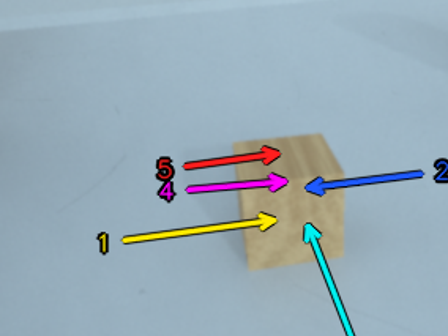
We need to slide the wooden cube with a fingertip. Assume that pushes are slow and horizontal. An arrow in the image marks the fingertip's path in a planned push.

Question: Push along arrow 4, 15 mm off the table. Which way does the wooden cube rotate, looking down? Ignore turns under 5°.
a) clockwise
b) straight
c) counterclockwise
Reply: a
